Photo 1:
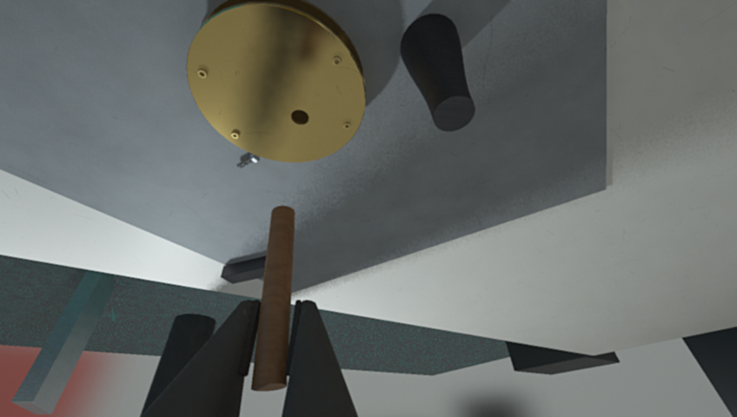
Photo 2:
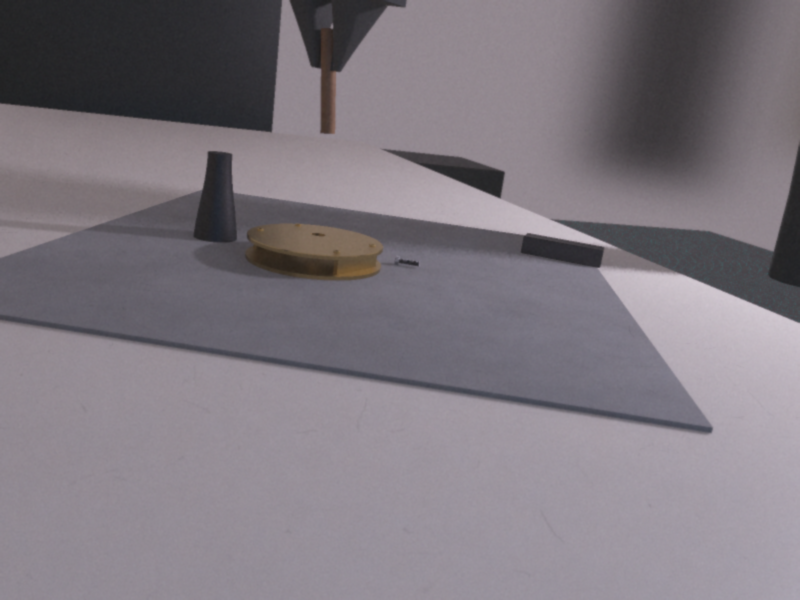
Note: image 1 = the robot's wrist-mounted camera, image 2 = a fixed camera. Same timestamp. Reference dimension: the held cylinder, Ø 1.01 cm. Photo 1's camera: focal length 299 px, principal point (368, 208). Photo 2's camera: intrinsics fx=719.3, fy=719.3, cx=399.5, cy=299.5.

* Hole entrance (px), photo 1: (300, 117)
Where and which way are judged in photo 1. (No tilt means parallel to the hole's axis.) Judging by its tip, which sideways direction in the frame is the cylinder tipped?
Left
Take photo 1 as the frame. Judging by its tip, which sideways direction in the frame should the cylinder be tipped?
Right
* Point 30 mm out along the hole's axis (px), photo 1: (294, 152)
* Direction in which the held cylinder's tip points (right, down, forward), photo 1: [-0.12, -0.76, 0.64]
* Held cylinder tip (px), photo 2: (327, 133)
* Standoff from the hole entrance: 0.070 m
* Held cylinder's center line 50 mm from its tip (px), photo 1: (273, 329)
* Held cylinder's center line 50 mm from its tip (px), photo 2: (328, 55)
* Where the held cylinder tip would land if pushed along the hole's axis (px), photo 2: (317, 234)
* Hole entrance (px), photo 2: (318, 234)
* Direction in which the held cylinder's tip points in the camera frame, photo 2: [-0.04, 0.96, 0.27]
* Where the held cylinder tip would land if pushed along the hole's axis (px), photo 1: (299, 116)
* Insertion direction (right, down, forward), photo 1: [-0.04, -0.79, 0.61]
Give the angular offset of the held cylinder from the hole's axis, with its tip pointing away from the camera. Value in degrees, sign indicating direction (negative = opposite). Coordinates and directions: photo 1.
3.8
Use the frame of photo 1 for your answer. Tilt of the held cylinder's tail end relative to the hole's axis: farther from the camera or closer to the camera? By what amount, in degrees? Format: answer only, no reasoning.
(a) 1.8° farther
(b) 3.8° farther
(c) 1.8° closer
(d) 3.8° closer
d
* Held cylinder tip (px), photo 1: (283, 213)
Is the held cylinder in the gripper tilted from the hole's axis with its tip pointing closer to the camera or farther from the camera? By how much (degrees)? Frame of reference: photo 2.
Closer, 1.1°
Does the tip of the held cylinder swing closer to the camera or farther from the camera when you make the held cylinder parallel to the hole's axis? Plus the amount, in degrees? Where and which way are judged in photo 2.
Farther, 1.1°
